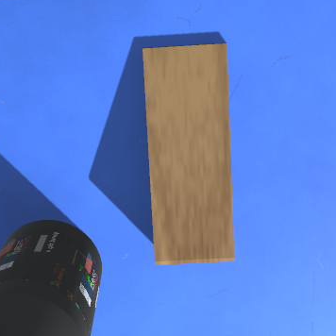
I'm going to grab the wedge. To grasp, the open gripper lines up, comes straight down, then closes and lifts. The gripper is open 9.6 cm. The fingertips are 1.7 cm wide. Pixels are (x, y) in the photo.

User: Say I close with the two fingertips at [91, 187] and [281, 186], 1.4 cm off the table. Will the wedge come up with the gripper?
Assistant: Yes
